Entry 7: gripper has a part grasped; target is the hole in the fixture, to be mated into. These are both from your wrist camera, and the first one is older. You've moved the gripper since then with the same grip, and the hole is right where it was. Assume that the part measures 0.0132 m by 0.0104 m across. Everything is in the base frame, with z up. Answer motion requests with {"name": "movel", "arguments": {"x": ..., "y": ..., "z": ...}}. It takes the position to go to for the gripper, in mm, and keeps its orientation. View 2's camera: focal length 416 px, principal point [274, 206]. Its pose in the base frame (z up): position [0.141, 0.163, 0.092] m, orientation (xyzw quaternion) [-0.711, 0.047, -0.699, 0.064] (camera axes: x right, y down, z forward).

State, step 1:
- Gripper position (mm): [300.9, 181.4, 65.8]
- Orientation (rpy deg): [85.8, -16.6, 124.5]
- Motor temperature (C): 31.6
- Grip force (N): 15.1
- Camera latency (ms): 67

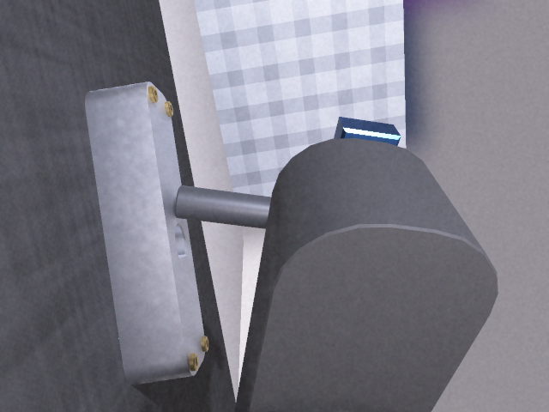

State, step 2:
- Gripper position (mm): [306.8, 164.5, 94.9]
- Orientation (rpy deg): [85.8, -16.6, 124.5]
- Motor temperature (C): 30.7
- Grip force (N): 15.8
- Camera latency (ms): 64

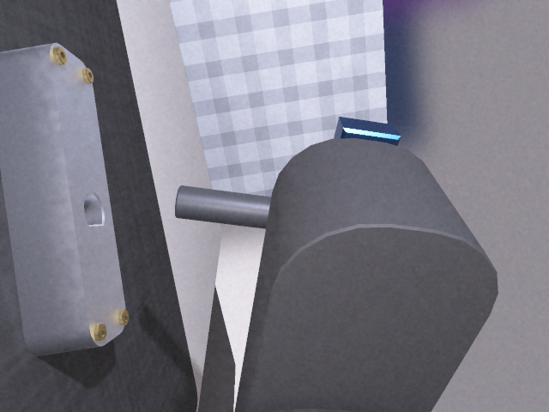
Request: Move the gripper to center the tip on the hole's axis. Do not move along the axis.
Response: {"name": "movel", "arguments": {"x": 302.0, "y": 165.3, "z": 94.9}}
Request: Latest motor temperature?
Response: 30.7 C
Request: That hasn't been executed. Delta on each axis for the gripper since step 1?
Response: [5.9, -16.9, 29.1]
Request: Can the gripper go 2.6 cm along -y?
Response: {"name": "movel", "arguments": {"x": 306.8, "y": 138.5, "z": 94.9}}
